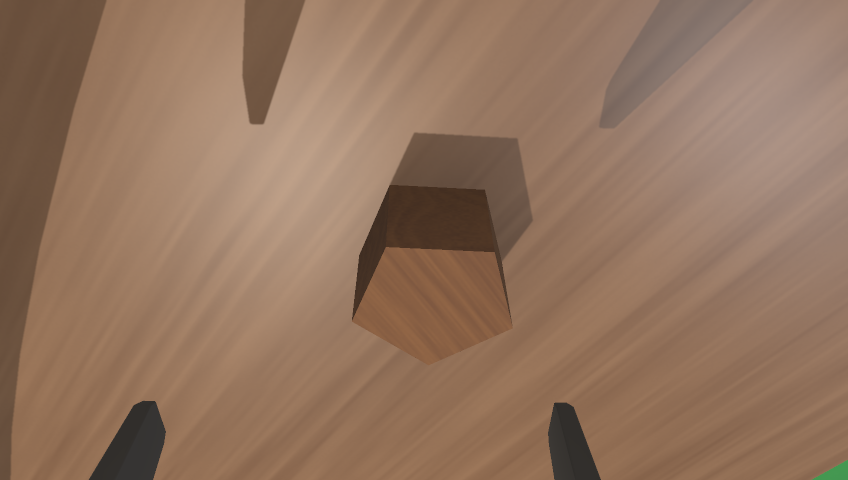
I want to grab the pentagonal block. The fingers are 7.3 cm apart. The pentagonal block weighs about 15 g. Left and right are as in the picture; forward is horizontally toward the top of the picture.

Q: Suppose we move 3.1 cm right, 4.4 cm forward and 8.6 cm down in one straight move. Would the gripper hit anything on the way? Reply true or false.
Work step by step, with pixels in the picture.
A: Path of the gripper's tip: (357, 417) to (494, 26)
Height above the table: 6.1 cm to -2.6 cm
After 7.2 cm, a finger hits the table at (621, 103).
Answer: true

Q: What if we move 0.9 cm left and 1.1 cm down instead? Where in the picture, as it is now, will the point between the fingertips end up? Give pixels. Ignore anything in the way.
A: (314, 372)

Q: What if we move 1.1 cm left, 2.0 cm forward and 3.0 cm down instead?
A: (309, 237)

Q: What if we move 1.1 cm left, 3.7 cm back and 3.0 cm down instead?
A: (329, 418)

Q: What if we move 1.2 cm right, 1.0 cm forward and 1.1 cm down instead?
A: (419, 340)

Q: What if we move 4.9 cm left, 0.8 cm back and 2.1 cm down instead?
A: (143, 365)

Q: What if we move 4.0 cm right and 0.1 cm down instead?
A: (570, 411)

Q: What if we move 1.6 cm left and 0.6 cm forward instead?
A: (266, 398)
